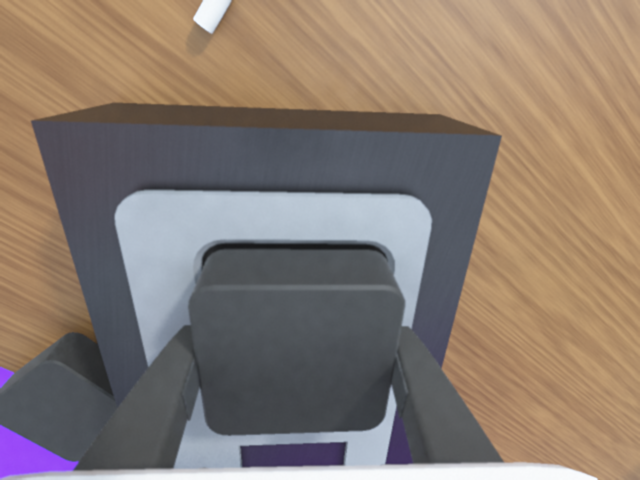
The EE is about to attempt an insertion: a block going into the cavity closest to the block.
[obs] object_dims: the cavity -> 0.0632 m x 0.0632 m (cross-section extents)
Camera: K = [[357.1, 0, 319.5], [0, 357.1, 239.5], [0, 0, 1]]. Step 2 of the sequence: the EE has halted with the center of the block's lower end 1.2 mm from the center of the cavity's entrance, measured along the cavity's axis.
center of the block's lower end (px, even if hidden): (297, 322)
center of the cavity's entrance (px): (295, 323)
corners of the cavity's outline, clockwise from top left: (196, 244), (392, 245), (372, 383), (214, 387)
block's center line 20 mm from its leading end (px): (298, 365)
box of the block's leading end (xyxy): [206, 250, 387, 383]
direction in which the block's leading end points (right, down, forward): [-0.07, -0.44, 0.89]
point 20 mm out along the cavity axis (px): (295, 364)
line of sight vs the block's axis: 39 degrees
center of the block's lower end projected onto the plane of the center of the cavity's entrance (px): (297, 320)
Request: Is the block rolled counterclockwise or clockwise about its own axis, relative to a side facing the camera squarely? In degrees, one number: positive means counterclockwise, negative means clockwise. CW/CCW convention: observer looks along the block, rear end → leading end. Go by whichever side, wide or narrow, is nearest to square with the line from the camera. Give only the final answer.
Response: -1
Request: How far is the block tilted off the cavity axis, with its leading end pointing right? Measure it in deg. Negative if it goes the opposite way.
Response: 0
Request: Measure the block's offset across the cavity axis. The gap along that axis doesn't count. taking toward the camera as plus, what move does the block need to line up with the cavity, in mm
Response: -1.2 mm
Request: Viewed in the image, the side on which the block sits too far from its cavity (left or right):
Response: Right
